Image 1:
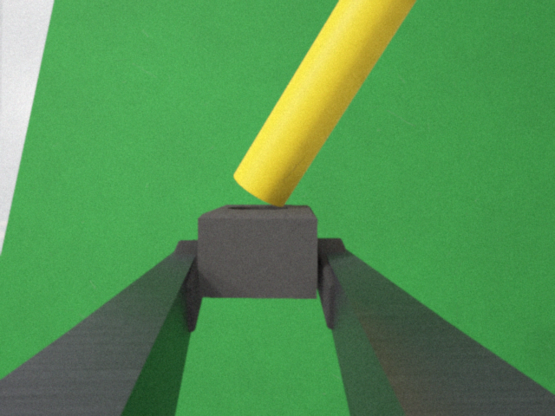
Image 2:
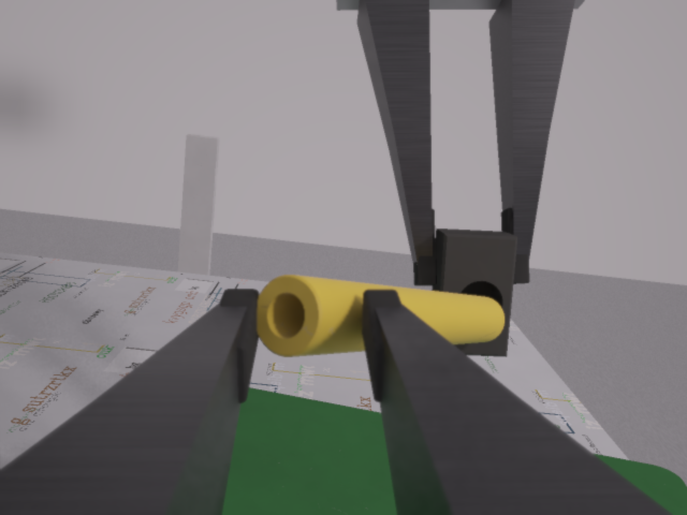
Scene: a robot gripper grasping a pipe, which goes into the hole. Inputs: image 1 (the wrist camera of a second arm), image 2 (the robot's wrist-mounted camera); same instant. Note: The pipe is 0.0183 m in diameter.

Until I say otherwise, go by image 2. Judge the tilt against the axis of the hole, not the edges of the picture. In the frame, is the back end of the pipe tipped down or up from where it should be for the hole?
up

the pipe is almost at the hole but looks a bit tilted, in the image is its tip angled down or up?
its tip is angled down.

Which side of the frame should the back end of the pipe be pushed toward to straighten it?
Right

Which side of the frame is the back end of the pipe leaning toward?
Left

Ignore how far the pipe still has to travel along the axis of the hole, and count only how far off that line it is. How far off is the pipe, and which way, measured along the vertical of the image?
5.5 mm toward the bottom

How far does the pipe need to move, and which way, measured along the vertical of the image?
5.5 mm toward the top

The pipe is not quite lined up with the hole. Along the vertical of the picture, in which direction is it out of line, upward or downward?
Downward
